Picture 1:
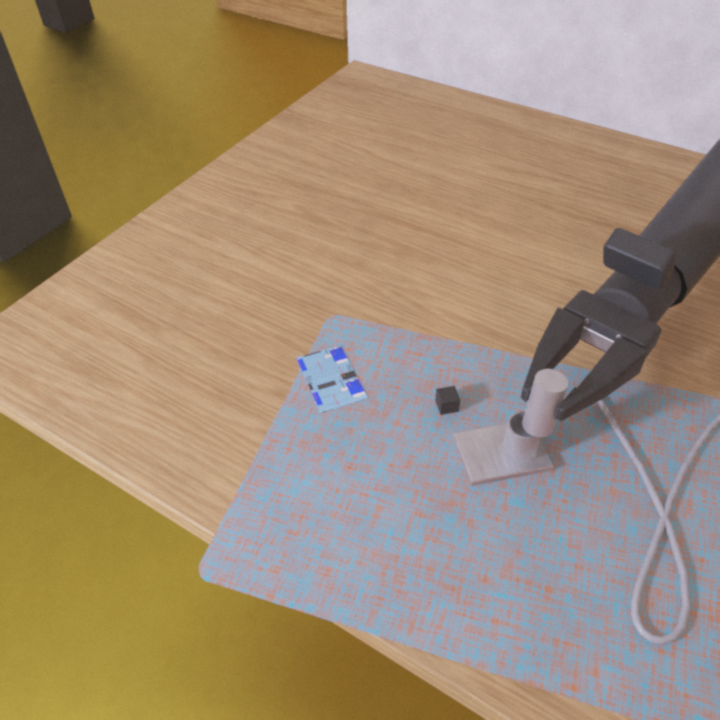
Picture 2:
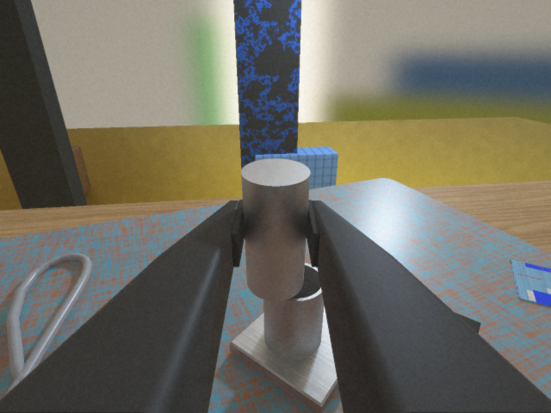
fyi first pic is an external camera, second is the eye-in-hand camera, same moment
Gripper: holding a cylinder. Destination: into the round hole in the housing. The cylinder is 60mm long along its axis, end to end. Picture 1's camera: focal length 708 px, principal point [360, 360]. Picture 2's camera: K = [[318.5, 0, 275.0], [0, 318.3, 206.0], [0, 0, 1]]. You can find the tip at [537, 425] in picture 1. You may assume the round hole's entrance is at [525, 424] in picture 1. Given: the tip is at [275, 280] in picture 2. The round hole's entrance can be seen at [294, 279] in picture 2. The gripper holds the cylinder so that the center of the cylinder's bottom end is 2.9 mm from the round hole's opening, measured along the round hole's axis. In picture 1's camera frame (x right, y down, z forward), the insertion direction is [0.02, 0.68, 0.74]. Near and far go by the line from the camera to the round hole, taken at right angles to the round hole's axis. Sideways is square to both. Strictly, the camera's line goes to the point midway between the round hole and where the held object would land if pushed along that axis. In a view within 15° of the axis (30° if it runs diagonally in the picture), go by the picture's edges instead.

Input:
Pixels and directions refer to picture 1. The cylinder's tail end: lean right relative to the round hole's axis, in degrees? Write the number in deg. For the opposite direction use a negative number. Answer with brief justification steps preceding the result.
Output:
Tip at [537, 425]
50 mm back along its center line: [549, 388]
If it were straight, that would be at [547, 391]
The difference has a component of 1.4 px right
At about 1.16 px/mm, that's 1.4 / 1.16 = 1.2 mm
Its tail end leans asin(1.2 / 50) = 1° that way, so its tip points left
=> 1
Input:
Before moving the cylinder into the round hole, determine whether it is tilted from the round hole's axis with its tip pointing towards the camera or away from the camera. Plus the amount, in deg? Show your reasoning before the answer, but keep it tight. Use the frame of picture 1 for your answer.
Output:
If it were straight, the cylinder would be seen about 39° from end-on
It's seen about 43° from end-on
Its tail end leans 43 - 39 = 4° away from the camera, so its tip points towards the camera
=> towards, 4 degrees
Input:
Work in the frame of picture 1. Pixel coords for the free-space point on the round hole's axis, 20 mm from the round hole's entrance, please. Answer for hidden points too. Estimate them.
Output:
[528, 411]
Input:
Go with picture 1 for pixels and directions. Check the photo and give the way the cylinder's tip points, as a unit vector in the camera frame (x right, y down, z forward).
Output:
[-0.03, 0.72, 0.69]
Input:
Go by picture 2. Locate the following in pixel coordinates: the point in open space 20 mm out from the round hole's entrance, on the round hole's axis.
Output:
[295, 247]
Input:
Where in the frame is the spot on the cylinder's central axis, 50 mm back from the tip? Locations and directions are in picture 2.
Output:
[275, 193]
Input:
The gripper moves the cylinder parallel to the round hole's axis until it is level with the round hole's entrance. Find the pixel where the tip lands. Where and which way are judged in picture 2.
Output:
[275, 284]
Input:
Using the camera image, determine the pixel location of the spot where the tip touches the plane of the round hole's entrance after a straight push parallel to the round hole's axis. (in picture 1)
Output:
[537, 427]
